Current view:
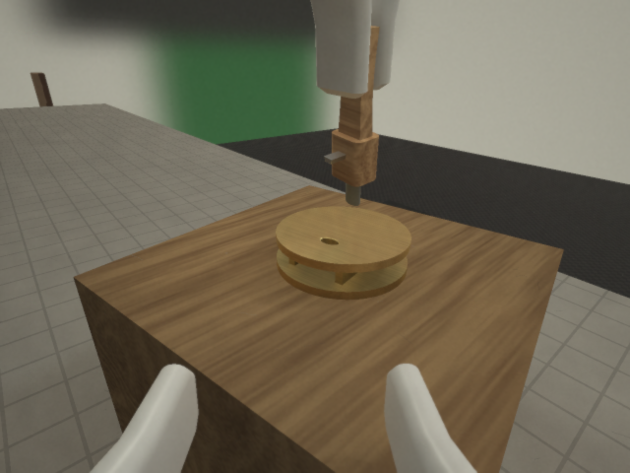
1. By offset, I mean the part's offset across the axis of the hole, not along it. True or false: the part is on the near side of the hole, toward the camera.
False
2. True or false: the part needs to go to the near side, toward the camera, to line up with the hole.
True
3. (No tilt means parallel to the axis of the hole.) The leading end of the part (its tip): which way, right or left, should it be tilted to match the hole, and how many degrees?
Left, 2°
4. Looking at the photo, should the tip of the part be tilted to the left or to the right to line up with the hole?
To the left.
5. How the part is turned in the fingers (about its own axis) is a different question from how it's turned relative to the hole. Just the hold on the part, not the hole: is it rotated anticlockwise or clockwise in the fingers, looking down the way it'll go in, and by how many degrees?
Clockwise, 12°
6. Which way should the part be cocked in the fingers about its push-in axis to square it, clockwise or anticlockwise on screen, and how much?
anticlockwise, 12°
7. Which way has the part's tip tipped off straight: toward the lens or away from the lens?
Away from the lens, by 11°.
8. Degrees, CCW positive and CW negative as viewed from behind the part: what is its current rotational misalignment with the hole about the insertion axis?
-16°
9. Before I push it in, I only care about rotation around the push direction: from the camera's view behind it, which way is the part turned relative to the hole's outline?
Clockwise
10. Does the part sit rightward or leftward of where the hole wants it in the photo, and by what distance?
Rightward, 7.7 mm
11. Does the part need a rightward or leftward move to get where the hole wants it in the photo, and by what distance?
Leftward, 7.7 mm
